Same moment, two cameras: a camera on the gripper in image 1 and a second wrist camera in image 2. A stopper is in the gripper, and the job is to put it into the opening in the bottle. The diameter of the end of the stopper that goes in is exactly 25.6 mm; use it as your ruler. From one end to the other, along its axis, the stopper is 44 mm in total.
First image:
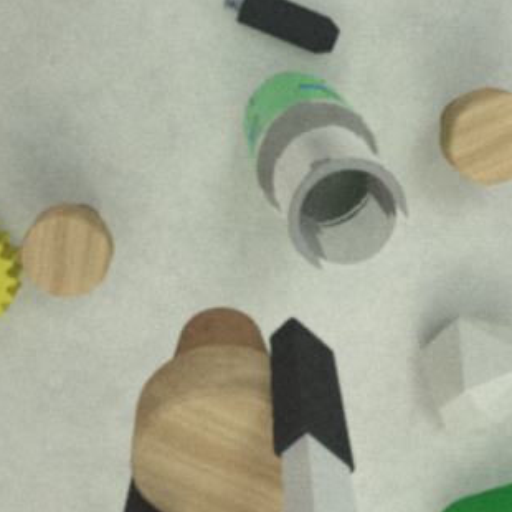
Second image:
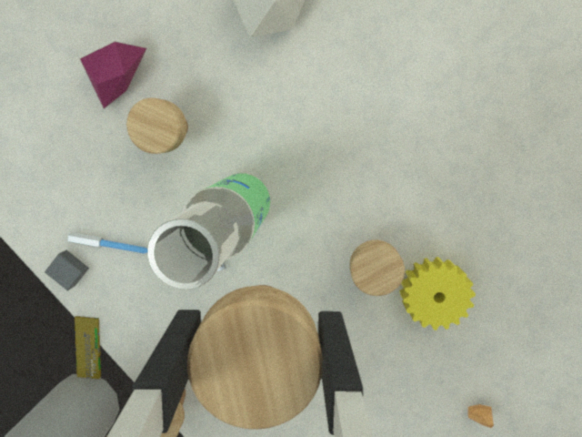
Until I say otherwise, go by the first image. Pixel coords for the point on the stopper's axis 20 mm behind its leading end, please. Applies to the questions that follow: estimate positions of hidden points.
(222, 393)

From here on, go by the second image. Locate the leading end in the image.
(262, 311)

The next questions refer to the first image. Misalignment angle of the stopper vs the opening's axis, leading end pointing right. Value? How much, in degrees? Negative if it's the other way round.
2

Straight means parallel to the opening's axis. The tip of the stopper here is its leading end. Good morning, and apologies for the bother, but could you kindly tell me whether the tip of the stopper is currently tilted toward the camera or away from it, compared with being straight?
Toward

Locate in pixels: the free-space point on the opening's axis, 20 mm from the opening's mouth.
(361, 241)

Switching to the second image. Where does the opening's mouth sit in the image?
(183, 254)

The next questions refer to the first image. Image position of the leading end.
(220, 343)

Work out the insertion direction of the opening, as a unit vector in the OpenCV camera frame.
[-0.05, -0.41, 0.91]

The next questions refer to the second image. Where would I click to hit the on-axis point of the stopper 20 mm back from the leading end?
(259, 333)

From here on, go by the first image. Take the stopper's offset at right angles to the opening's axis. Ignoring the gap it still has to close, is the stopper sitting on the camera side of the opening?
No

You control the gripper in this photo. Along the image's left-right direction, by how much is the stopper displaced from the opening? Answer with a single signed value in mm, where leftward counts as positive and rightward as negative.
+38.7 mm

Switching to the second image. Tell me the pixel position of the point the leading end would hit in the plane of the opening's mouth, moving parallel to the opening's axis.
(272, 281)

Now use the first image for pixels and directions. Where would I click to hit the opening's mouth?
(347, 218)

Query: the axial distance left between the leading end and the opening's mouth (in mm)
31.8

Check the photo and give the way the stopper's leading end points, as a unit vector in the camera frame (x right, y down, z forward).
[-0.04, -0.52, 0.85]

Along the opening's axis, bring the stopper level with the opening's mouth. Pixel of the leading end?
(219, 293)

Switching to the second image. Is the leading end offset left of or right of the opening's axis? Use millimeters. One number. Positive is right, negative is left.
38.8

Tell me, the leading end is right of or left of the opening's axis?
Right

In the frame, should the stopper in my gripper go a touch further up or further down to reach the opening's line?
up

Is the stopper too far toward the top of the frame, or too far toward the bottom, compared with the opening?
Too far toward the bottom
